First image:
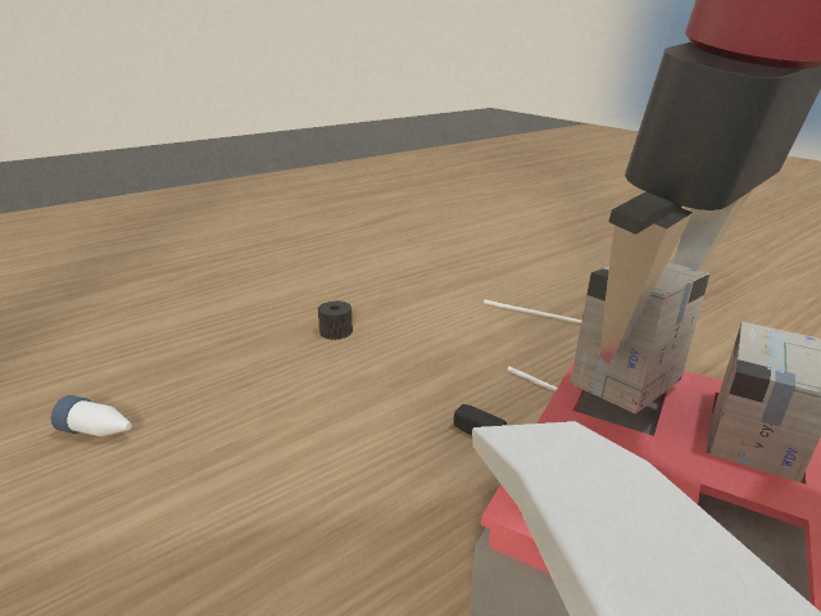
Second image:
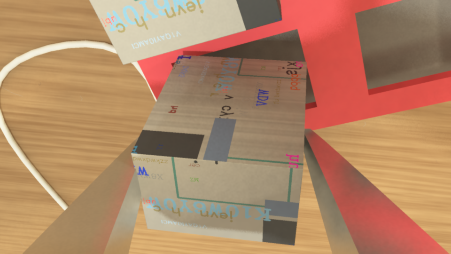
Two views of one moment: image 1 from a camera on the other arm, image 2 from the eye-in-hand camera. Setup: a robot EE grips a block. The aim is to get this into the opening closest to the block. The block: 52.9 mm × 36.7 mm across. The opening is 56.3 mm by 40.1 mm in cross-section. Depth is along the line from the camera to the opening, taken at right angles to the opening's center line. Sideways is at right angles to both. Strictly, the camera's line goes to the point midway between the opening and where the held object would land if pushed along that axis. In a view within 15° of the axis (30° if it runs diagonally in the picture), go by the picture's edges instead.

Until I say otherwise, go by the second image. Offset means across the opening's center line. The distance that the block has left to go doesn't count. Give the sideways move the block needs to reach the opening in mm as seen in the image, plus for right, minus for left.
+1.4 mm
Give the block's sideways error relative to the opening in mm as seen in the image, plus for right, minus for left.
-1.4 mm
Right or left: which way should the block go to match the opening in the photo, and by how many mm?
Right, 1.4 mm
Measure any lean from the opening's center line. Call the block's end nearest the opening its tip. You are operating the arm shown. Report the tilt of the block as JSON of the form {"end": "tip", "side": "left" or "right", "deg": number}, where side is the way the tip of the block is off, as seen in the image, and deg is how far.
{"end": "tip", "side": "right", "deg": 5.2}
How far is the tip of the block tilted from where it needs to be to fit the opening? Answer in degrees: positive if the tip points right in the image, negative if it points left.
+5.2°
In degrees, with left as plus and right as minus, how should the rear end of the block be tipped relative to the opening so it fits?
-5.2°
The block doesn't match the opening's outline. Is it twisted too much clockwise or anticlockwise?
clockwise
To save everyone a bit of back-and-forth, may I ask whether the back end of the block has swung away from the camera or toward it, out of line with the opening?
Away
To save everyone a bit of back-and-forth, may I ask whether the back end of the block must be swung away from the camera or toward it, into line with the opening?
Toward
